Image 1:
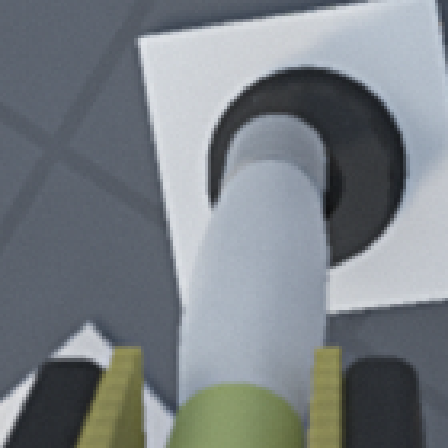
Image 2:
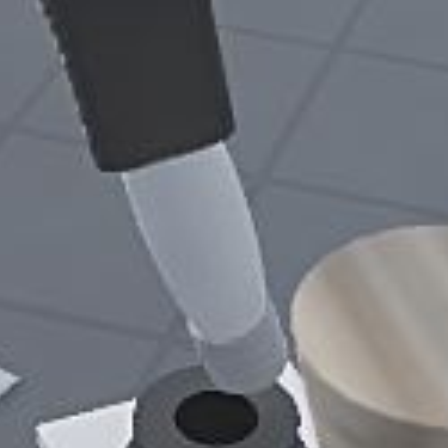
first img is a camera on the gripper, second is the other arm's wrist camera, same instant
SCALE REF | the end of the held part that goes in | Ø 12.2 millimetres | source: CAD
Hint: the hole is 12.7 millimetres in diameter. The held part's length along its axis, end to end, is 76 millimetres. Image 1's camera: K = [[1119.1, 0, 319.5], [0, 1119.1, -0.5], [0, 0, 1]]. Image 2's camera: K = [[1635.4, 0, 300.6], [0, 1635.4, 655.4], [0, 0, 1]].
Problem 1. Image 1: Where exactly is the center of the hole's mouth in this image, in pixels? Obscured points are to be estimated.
(297, 183)
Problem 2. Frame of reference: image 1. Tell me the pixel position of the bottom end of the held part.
(277, 156)
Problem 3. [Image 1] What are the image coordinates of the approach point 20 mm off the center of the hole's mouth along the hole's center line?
(274, 220)
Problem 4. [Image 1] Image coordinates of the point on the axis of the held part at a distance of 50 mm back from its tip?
(239, 431)
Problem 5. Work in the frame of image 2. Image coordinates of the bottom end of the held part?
(248, 364)
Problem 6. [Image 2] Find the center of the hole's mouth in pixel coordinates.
(216, 417)
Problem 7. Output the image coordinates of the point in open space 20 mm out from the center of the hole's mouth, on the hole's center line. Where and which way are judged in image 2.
(215, 307)
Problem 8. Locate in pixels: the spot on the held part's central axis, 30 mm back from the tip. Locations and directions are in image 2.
(192, 211)
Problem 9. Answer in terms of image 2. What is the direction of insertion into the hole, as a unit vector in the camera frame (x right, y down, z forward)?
[-0.03, 0.65, 0.75]
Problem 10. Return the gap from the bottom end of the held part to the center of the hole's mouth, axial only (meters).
0.008 m
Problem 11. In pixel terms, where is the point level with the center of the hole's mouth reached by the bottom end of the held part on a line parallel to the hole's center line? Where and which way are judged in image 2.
(248, 406)
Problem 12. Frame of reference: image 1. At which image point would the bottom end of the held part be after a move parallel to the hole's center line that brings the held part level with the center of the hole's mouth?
(286, 144)
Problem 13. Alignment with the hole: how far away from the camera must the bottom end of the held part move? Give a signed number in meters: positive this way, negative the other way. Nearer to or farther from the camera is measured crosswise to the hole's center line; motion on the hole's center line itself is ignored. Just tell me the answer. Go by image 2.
-0.003
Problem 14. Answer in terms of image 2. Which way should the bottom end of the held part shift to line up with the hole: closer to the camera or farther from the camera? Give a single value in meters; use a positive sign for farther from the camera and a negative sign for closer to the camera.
-0.003
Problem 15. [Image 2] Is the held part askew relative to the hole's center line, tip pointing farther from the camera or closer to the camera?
Farther
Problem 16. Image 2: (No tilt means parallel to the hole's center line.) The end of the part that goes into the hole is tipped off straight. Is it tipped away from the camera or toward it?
away
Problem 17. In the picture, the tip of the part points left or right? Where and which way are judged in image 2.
right
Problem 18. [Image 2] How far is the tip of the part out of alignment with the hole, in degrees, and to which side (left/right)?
15 degrees, right
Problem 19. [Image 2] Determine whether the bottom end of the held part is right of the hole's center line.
Yes
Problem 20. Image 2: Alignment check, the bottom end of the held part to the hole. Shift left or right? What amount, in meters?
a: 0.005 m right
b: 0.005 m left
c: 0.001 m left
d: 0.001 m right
b
